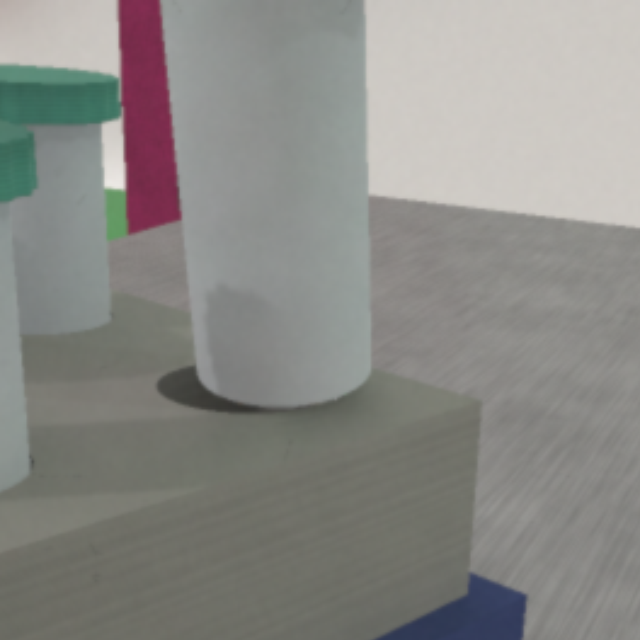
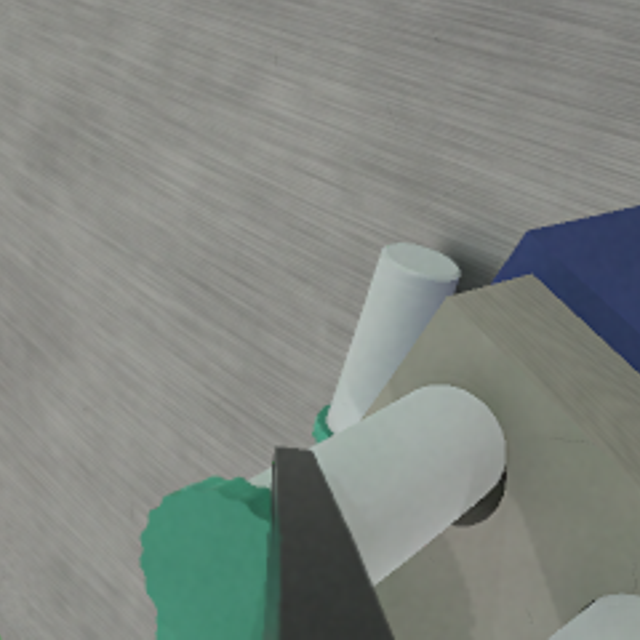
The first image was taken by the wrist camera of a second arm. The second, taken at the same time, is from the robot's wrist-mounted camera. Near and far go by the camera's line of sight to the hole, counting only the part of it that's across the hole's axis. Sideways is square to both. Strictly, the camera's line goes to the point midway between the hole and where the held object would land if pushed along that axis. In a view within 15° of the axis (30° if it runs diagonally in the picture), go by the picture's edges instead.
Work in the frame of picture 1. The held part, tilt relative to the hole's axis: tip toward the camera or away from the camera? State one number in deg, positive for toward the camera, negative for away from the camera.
-9
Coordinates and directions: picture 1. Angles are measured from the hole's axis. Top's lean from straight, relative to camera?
9° toward the camera.
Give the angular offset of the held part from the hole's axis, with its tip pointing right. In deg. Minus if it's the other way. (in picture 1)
4
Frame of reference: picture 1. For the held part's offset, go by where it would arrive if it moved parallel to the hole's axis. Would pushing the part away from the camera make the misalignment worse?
No
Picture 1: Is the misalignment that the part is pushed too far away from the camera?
No
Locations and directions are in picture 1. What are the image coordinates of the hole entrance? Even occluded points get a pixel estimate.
[246, 386]
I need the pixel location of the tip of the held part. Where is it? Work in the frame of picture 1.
[285, 373]
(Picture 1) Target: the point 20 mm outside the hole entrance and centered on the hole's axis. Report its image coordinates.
[245, 255]
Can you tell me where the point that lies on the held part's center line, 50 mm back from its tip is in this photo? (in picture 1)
[265, 24]
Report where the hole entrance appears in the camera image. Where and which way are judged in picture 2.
[450, 466]
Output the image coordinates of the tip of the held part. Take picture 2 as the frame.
[448, 443]
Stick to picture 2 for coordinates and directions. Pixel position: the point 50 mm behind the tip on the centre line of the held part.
[308, 536]
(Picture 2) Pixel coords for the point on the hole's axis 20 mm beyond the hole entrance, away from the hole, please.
[389, 494]
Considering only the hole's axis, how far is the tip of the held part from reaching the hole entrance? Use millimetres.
2.9 mm
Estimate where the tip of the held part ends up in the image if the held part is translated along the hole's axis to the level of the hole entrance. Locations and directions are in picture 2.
[456, 440]
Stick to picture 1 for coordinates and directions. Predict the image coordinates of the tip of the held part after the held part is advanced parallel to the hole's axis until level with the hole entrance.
[285, 391]
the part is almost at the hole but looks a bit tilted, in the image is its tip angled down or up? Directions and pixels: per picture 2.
its tip is angled up.
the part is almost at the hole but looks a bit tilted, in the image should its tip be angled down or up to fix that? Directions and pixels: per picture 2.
its tip should be angled down.
